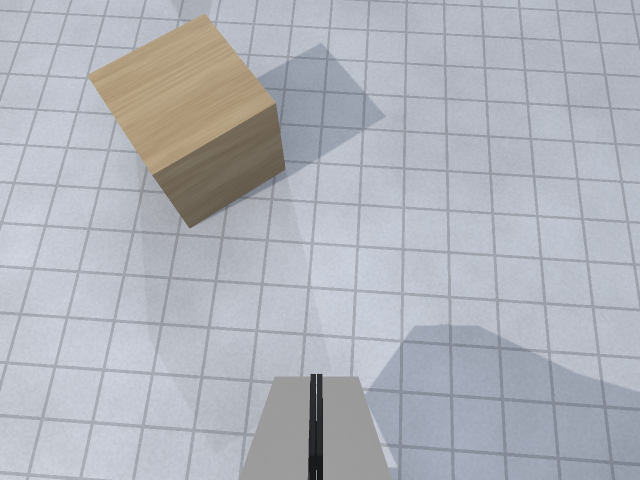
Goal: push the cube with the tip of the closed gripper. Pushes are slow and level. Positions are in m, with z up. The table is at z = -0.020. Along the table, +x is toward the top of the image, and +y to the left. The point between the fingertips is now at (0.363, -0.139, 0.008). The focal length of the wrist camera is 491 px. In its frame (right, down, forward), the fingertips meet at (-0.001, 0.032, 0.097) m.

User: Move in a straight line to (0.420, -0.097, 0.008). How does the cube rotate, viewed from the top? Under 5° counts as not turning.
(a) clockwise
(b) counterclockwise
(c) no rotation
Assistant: a
